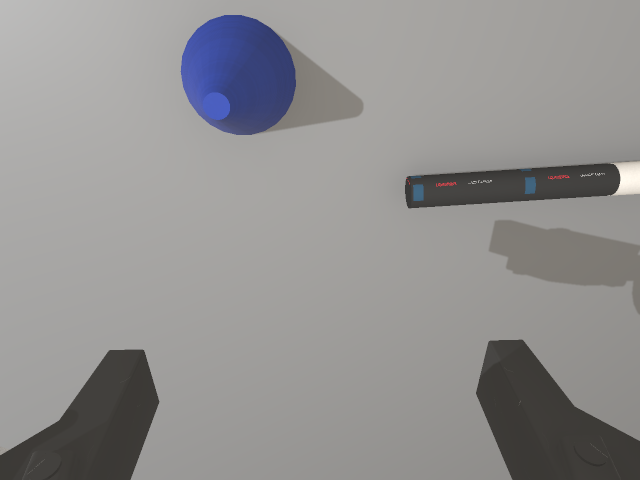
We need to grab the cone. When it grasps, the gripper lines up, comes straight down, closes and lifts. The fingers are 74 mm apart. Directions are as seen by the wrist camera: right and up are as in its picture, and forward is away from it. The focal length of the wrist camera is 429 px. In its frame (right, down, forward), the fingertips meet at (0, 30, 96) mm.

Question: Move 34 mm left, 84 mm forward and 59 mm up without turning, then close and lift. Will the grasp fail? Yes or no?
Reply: Yes
